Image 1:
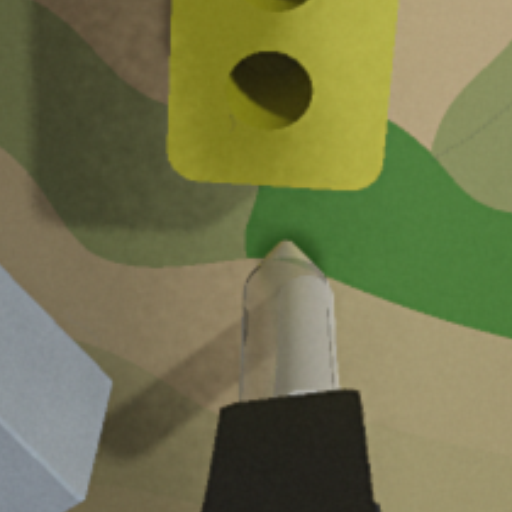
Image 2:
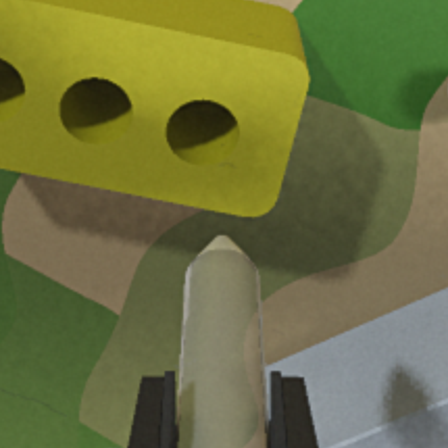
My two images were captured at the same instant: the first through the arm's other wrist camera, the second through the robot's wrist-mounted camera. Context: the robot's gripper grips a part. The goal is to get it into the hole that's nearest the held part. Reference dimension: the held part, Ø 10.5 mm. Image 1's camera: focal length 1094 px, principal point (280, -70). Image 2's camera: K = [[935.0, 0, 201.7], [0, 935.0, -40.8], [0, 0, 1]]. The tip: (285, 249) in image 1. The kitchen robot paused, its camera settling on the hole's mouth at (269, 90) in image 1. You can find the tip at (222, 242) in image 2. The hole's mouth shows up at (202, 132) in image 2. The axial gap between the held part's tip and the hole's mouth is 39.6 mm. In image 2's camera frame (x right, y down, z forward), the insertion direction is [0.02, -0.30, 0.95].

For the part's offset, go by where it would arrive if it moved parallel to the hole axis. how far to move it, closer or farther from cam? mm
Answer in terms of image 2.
farther, 2.7 mm
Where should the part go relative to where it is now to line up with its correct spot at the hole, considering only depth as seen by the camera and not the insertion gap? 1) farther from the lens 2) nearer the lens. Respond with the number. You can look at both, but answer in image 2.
1
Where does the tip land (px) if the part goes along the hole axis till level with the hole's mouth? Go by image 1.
(288, 108)
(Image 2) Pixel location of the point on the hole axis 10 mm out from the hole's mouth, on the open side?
(201, 159)
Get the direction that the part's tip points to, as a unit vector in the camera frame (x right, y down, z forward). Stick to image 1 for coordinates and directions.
[-0.01, -0.30, 0.96]
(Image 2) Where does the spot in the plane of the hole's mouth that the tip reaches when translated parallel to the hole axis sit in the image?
(221, 120)
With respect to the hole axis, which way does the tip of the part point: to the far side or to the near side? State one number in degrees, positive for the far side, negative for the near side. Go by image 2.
1
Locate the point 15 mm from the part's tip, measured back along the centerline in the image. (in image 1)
(287, 324)
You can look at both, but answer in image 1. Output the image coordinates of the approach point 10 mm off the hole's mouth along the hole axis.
(267, 119)
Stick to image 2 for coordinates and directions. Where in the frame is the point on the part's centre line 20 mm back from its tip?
(222, 330)
